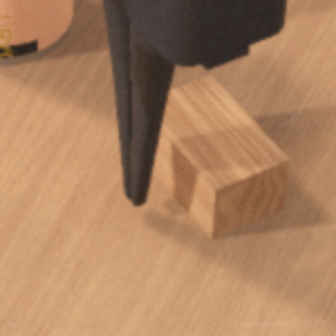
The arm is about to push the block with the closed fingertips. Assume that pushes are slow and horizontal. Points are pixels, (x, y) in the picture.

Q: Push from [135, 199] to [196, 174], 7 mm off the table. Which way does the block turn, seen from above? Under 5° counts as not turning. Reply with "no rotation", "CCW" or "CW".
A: no rotation
